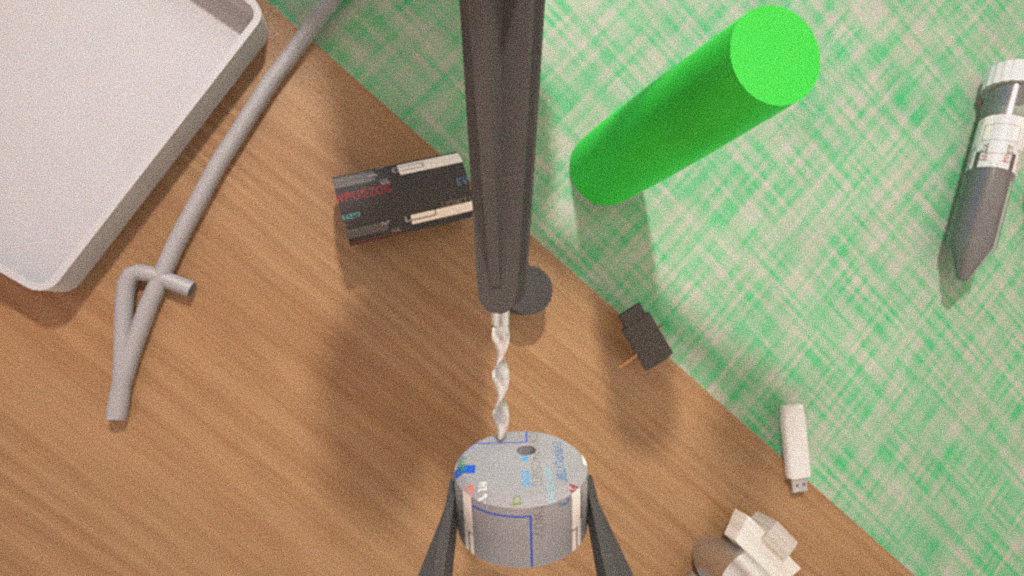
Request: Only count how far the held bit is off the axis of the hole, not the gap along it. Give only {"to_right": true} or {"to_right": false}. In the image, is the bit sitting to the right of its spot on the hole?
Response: {"to_right": false}
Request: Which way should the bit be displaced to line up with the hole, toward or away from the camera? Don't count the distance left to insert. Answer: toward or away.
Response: toward
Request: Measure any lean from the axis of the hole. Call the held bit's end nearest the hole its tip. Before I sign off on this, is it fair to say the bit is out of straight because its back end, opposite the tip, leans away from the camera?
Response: No
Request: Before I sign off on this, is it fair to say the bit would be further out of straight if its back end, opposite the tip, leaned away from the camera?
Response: No
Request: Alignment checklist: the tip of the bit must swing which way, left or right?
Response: right
